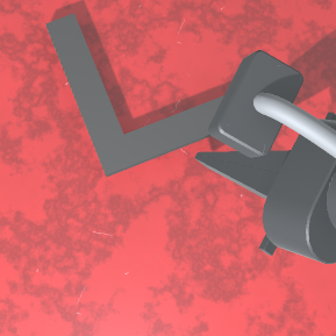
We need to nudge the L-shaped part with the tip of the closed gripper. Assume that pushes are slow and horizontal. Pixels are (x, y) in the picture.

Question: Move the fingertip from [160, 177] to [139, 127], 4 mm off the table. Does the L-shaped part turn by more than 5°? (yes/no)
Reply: no
